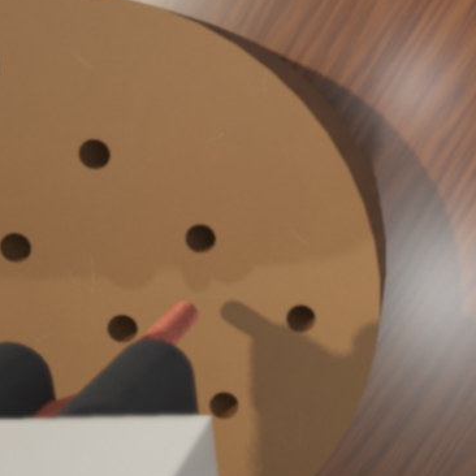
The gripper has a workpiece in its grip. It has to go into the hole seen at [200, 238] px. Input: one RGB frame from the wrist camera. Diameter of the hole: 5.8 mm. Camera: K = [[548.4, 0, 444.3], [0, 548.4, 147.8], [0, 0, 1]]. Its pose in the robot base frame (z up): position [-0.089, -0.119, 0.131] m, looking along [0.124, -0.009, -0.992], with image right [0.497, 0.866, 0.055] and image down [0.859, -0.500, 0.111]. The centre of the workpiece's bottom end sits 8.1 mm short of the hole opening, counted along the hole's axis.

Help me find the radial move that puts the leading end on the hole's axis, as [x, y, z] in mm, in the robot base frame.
[-9.9, 5.8, 0.0]

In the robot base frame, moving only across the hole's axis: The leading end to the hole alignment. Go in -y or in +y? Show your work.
Move right ≈ 0.1 mm, along [0.50, 0.87, 0.00]
Move down in the image ≈ -11.5 mm, along [0.87, -0.50, 0.00]
y: 0.1 × 0.87 + -11.5 × -0.5 = 5.8 mm
Answer: +y

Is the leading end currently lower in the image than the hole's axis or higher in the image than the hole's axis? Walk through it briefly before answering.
Leading end at (185, 313), hole at (200, 238)
Gap along the axis ≈ 8.1 mm
Pushed straight in, it lands at (202, 296)
Its miss has a component of 57.7 px down in the image
Scale that way ≈ 5.03 px/mm
Offset = 57.7 / 5.03 = 11.5 mm
Answer: lower

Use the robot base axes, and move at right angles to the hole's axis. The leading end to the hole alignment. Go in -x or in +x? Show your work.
Move right ≈ 0.1 mm, along [0.50, 0.87, 0.00]
Move down in the image ≈ -11.5 mm, along [0.87, -0.50, 0.00]
x: 0.1 × 0.5 + -11.5 × 0.87 = -10.0 mm
Answer: -x

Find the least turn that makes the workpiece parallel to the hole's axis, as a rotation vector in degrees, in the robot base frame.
[-4, -2, 0]

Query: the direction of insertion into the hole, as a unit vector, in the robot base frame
[0.00, 0.00, -1.00]

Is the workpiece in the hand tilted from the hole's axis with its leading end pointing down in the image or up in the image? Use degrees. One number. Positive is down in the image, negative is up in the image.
-4
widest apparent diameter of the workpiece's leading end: 27 px
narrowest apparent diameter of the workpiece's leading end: 25 px
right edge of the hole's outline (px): (215, 238)
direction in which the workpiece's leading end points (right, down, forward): [-0.01, -0.17, 0.98]
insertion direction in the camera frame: [-0.05, -0.11, 0.99]
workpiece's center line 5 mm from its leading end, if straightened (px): (173, 325)
